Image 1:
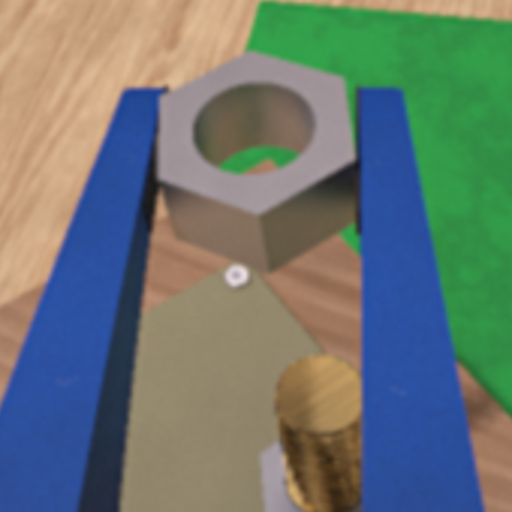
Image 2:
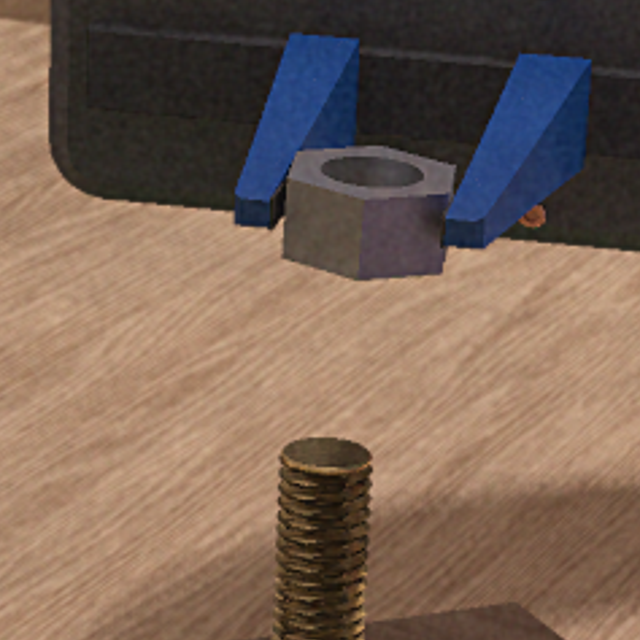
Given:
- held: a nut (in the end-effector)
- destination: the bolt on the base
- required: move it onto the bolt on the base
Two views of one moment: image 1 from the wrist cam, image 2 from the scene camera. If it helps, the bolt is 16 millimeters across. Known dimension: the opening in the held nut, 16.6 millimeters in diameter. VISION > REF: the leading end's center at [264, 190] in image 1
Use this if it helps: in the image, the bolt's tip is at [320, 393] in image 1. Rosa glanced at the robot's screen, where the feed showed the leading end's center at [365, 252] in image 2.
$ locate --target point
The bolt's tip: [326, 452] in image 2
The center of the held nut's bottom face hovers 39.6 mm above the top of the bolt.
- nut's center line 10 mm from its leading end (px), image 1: [256, 144]
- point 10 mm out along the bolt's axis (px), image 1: [318, 366]
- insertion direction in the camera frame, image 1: [0.00, 0.72, 0.70]
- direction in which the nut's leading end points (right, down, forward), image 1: [0.04, 0.73, 0.69]
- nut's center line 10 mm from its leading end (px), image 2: [370, 193]
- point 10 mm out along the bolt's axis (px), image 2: [329, 395]
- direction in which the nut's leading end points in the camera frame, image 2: [-0.05, 0.94, 0.34]
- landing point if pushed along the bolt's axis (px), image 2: [354, 483]
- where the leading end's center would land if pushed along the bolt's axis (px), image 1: [280, 327]
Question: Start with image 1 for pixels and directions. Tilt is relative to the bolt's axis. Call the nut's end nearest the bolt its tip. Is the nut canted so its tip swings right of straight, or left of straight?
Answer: Right
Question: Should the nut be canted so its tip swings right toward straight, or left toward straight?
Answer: Left
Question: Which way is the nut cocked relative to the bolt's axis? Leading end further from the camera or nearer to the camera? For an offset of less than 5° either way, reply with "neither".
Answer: neither
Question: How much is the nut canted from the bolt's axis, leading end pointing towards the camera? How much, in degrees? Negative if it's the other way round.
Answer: 1
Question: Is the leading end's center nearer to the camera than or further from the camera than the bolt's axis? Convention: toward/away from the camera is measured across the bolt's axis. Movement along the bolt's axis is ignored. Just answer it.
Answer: further
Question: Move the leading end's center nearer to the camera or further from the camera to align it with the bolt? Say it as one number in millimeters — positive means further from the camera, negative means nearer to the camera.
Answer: -13.6
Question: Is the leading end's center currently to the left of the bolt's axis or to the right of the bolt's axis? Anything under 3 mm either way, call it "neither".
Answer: left
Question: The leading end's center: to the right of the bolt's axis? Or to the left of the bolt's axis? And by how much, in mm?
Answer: 5.8 mm left
